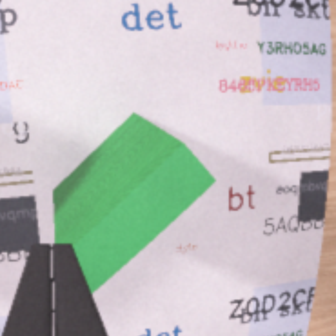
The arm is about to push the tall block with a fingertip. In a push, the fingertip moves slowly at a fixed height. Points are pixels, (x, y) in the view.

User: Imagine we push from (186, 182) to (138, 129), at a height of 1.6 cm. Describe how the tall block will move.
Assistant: It slides, and turns counterclockwise by about 15° (seen from above).
